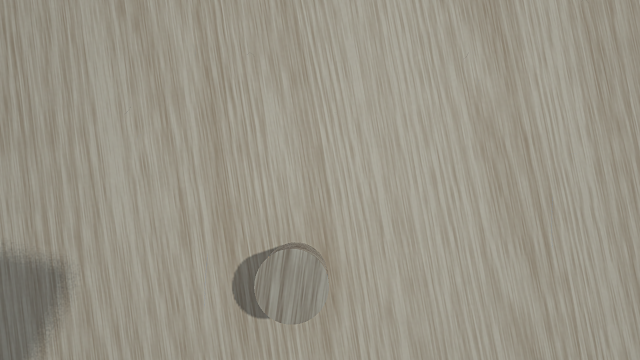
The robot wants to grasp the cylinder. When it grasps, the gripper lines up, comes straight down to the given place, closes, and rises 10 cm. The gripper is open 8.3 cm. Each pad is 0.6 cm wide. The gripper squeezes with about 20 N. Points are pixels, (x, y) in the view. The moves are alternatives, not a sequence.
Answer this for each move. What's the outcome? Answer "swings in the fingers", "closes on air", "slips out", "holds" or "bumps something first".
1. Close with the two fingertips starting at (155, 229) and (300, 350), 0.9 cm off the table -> closes on air
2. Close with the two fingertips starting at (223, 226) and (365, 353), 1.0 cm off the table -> holds
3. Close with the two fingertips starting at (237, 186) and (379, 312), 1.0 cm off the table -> slips out
